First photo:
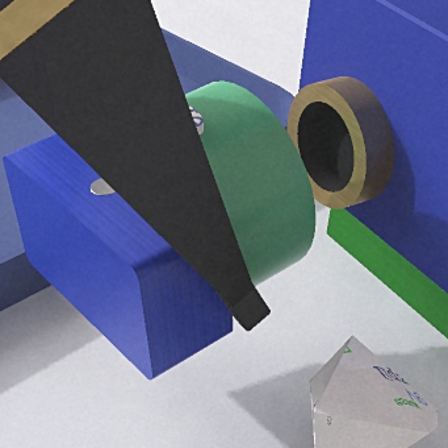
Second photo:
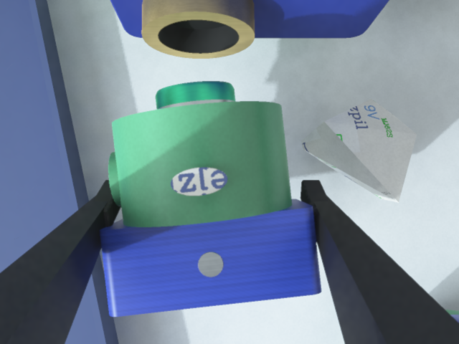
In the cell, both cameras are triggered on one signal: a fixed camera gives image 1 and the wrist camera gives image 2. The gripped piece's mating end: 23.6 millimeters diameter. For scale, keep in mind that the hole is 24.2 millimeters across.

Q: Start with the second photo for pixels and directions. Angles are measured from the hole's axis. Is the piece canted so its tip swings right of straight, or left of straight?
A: Left
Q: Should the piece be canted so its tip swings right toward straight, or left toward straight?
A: Right
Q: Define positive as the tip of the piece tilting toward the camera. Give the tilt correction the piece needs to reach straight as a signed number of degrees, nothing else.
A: -6.9
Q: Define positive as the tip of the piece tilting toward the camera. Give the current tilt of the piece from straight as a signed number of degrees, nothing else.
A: 6.9
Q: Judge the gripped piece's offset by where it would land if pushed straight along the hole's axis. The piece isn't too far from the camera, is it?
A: Yes, it is.
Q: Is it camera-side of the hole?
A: No.
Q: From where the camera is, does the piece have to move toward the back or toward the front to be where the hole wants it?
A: front
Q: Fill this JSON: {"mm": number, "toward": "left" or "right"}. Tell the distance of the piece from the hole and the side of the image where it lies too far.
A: {"mm": 1.3, "toward": "left"}
